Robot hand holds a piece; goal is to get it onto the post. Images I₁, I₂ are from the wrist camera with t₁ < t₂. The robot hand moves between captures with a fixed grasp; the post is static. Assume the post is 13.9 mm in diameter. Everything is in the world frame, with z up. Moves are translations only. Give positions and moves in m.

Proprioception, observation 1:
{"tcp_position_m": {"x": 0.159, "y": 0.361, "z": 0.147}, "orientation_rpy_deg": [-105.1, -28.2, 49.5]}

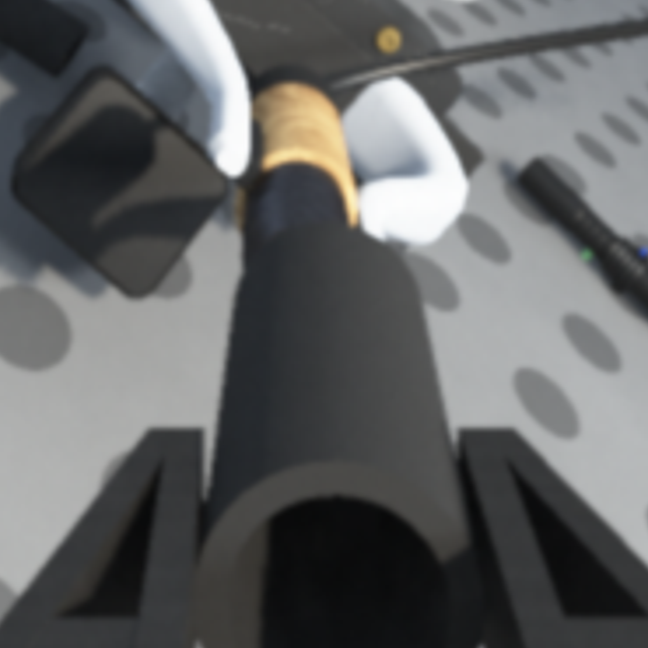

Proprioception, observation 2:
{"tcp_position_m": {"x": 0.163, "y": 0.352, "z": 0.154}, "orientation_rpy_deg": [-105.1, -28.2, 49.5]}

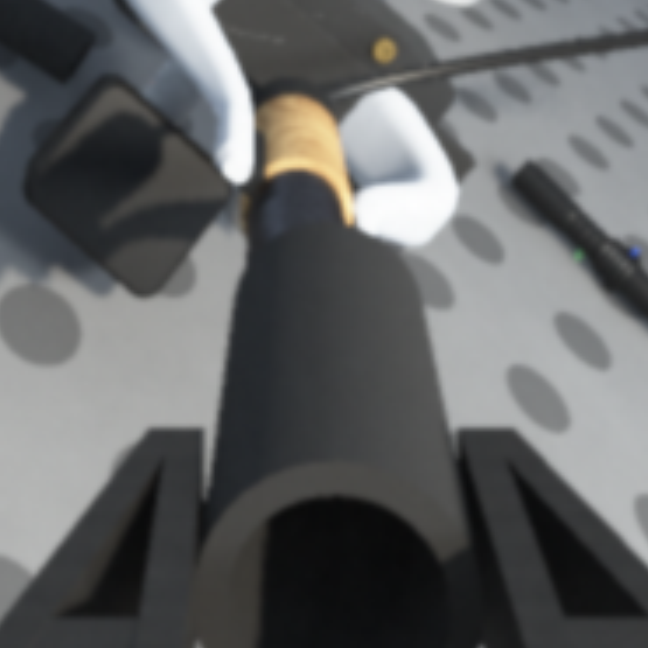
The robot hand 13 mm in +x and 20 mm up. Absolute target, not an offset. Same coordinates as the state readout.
{"x": 0.176, "y": 0.352, "z": 0.174}

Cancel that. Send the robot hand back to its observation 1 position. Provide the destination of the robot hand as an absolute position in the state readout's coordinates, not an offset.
{"x": 0.159, "y": 0.361, "z": 0.147}
